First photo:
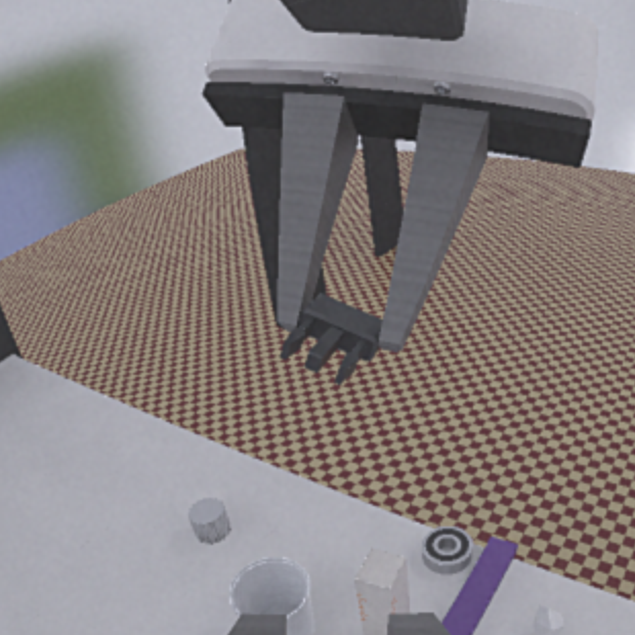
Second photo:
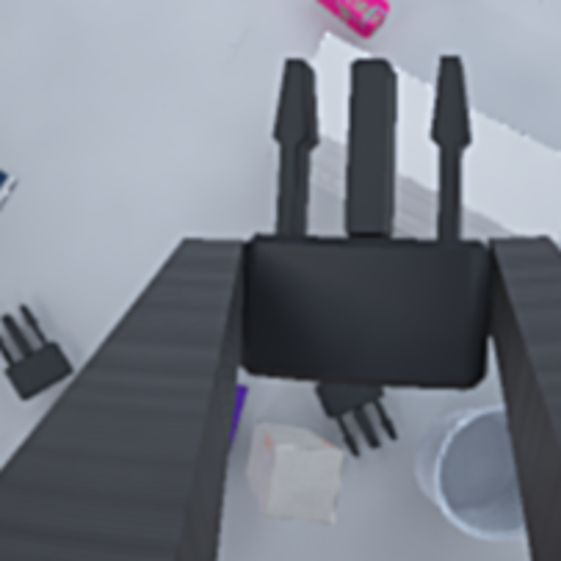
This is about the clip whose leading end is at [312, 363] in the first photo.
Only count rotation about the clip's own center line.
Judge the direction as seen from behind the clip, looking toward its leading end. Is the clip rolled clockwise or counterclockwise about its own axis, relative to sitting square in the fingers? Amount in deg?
13° counterclockwise

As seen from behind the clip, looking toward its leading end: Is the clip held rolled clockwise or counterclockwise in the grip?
Counterclockwise
